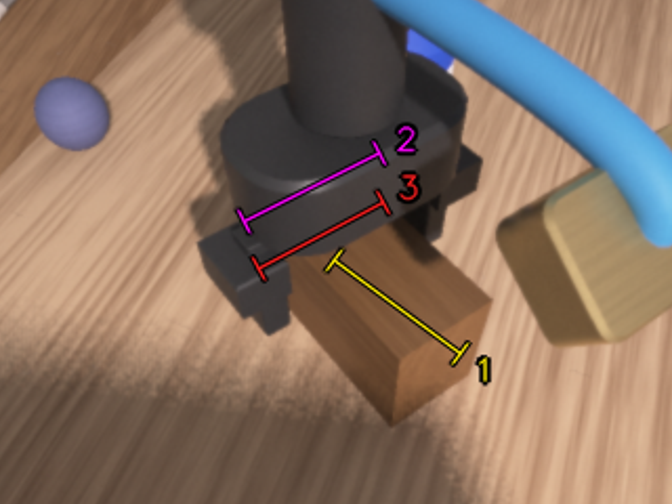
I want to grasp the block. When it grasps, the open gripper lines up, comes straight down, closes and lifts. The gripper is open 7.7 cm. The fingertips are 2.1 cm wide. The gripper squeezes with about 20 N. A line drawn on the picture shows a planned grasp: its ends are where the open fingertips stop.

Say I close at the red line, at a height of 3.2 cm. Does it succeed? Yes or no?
Yes
